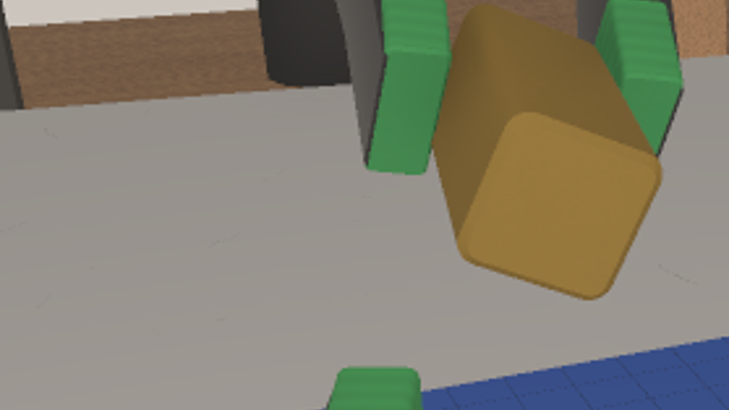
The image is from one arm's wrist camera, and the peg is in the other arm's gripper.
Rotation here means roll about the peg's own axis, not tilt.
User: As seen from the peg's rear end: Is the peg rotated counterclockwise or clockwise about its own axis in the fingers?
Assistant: counterclockwise

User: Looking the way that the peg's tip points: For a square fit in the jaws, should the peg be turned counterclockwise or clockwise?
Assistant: clockwise

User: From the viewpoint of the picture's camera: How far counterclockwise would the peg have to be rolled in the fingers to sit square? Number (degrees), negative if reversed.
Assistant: 14

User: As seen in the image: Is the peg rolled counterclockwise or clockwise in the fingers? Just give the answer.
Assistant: clockwise
